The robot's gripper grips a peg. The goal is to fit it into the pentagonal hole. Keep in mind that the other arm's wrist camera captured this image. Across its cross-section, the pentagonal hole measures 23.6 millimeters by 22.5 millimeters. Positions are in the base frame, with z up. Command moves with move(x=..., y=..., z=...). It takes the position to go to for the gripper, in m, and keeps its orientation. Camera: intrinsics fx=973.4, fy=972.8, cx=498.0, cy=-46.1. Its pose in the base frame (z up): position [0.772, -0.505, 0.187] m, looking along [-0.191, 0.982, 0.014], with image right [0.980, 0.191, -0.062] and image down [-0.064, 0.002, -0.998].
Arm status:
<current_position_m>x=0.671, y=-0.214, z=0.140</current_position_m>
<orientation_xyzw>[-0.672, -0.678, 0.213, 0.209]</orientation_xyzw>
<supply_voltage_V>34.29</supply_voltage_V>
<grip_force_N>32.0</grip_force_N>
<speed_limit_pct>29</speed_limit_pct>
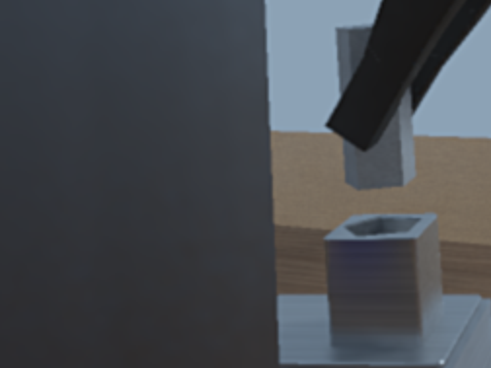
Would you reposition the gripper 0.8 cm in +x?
move(x=0.679, y=-0.214, z=0.140)

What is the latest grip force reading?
32.0 N
